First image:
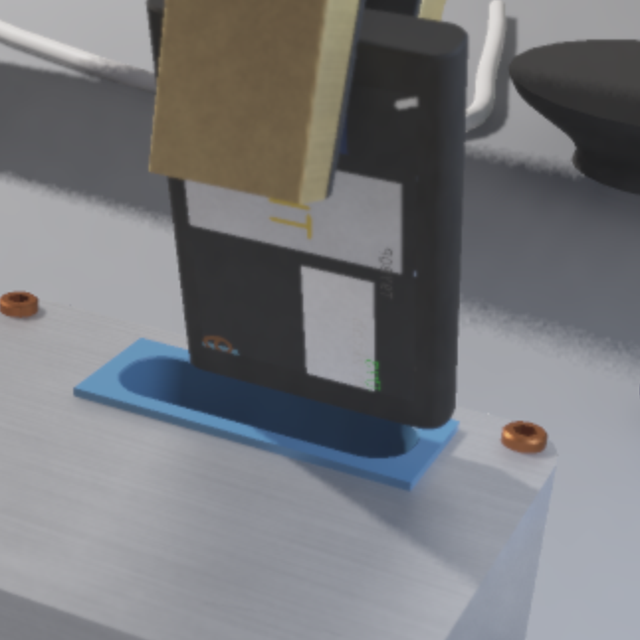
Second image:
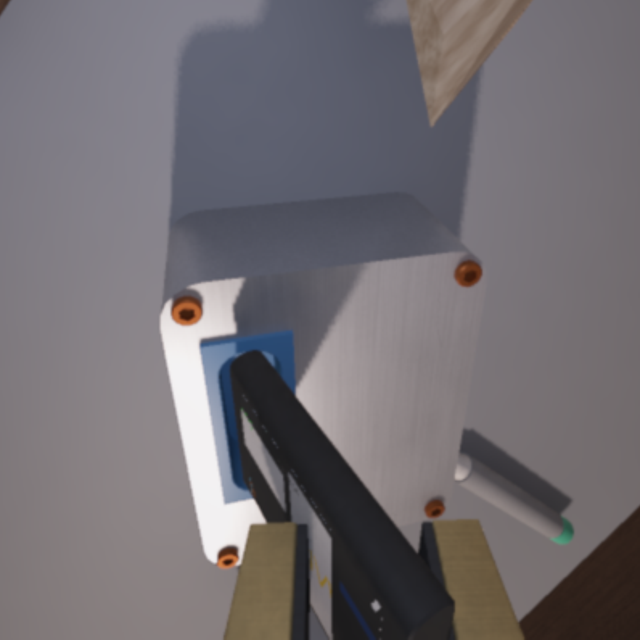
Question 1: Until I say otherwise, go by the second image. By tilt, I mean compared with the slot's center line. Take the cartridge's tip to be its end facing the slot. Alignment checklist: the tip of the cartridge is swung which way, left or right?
left

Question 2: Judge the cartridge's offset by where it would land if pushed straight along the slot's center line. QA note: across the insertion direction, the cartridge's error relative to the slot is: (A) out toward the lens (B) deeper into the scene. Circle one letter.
A

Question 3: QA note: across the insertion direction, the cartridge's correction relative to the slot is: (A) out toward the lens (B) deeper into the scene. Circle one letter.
B
